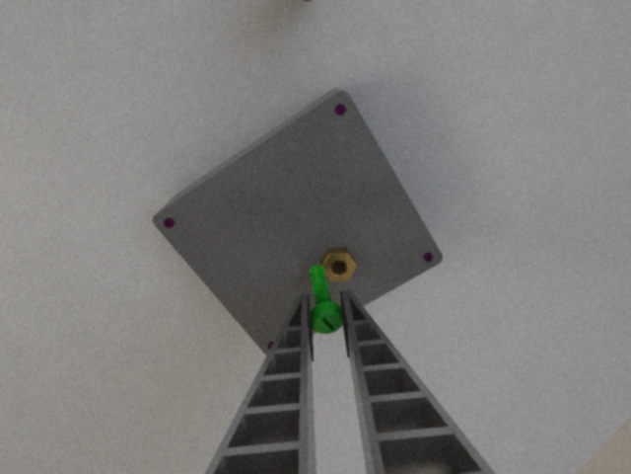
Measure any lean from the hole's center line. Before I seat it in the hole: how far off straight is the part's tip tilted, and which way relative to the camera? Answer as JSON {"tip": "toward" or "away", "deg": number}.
{"tip": "toward", "deg": 14}
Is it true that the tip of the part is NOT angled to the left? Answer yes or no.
no
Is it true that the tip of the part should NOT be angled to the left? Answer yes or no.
yes
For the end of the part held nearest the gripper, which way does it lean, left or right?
right
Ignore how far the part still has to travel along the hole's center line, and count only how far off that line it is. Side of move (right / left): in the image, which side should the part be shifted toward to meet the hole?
Right
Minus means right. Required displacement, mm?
-8.9 mm
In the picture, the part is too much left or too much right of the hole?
Too much left
